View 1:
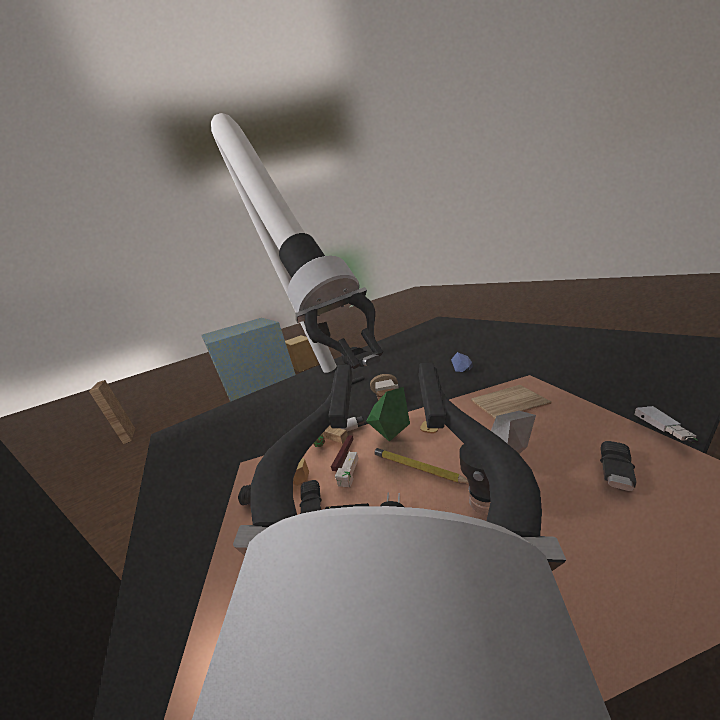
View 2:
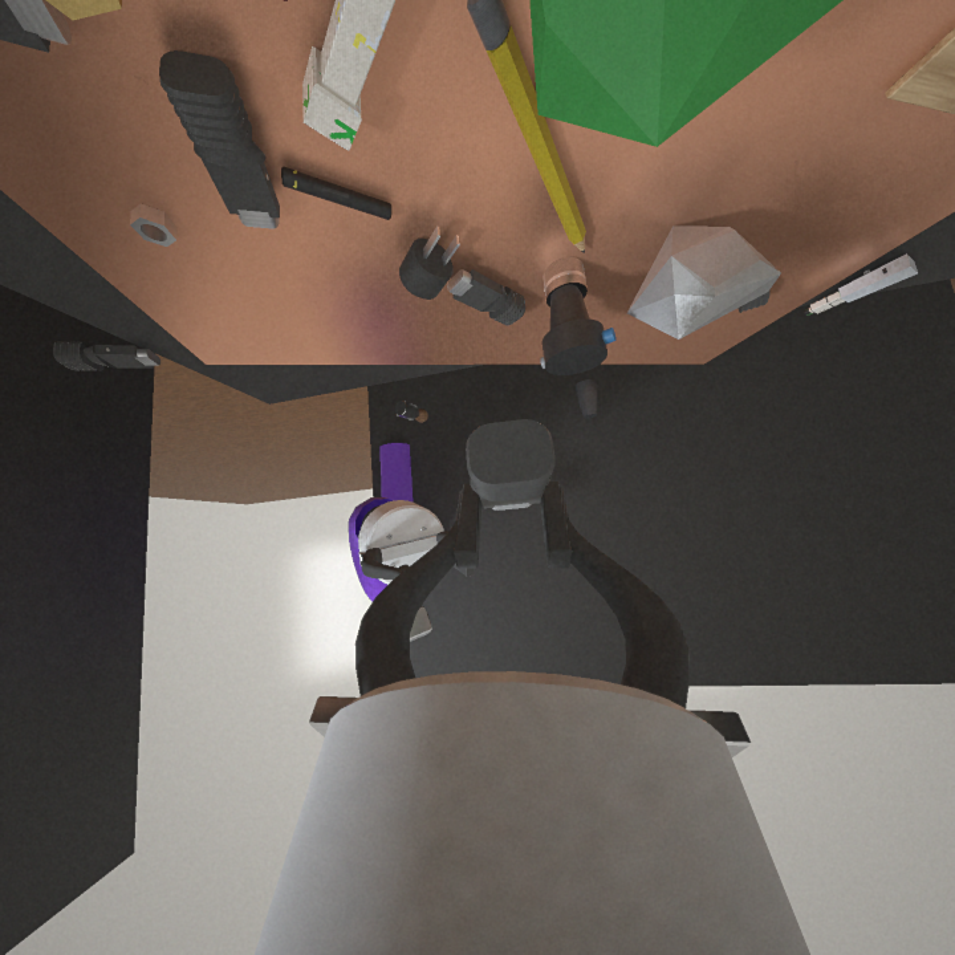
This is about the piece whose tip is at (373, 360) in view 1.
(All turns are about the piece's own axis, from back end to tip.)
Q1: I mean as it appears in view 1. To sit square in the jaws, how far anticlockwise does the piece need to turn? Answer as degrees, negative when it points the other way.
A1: 5
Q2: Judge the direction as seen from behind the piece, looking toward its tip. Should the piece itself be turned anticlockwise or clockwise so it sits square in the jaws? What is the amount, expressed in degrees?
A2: 5° clockwise
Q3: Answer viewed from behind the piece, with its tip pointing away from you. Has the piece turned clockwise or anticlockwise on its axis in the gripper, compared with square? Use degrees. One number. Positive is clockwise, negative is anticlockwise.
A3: -5
